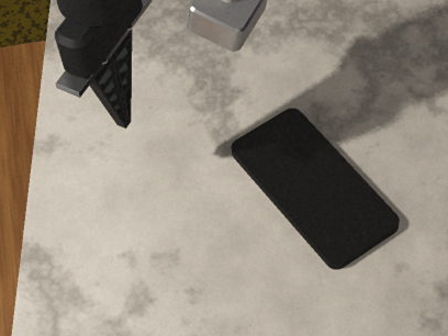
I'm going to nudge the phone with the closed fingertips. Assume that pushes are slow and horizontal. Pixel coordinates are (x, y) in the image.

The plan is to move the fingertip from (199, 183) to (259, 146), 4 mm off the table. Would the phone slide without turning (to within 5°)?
No
